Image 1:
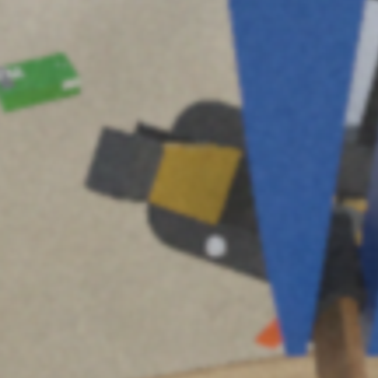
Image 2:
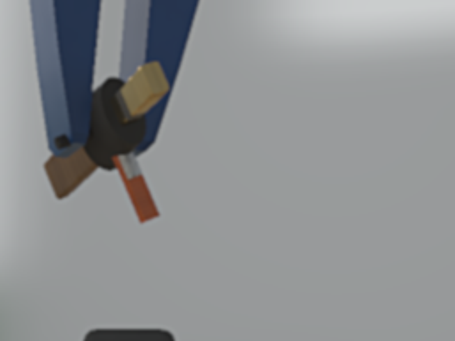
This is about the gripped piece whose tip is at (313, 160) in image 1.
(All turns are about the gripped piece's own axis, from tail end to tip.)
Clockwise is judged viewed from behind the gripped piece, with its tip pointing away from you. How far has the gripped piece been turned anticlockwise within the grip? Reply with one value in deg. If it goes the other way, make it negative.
-27
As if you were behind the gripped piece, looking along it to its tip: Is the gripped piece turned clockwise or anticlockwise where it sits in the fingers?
Clockwise
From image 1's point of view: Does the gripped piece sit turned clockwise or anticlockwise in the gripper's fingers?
Clockwise
